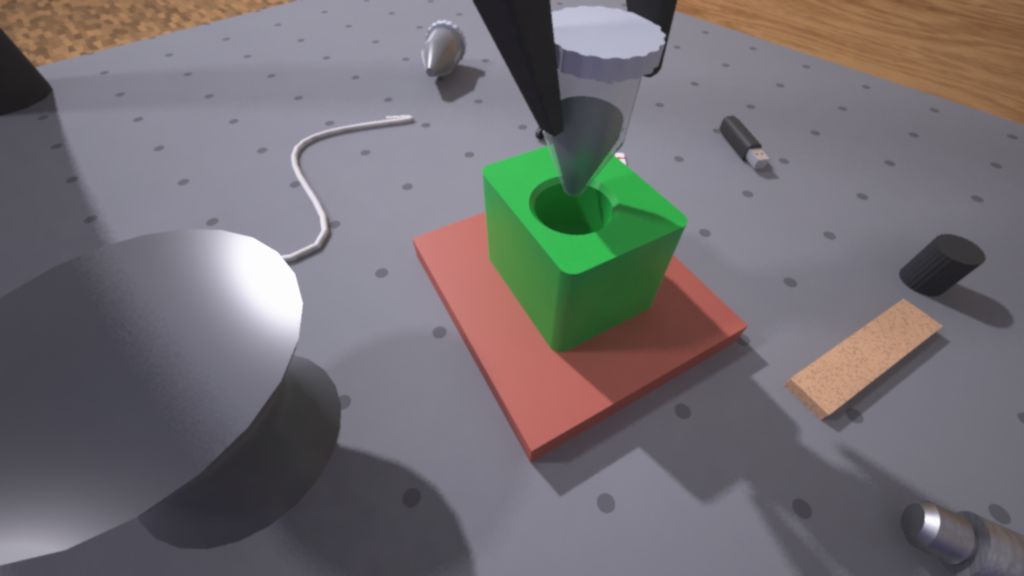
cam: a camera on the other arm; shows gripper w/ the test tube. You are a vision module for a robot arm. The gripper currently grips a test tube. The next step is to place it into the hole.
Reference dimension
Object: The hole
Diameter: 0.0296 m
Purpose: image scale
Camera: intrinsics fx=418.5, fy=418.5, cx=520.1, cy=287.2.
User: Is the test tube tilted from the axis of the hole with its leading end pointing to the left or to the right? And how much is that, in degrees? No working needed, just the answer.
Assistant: 2.1° left
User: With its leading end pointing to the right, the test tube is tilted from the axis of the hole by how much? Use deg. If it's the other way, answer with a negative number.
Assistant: -2.1
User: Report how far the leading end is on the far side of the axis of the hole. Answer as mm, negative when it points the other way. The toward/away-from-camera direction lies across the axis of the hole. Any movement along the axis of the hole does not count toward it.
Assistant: 4.5
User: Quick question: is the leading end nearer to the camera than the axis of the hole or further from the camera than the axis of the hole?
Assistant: further
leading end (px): [573, 191]
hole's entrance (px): [573, 203]
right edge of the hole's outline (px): [613, 207]
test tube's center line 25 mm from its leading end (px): [584, 130]
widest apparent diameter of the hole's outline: 80 px
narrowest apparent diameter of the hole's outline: 52 px
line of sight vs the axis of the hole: 50.0°
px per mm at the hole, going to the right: 2.7
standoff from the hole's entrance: 2.1 mm
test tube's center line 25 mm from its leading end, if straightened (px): [581, 130]
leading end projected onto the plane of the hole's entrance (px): [572, 195]
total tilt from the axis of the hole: 2.1°
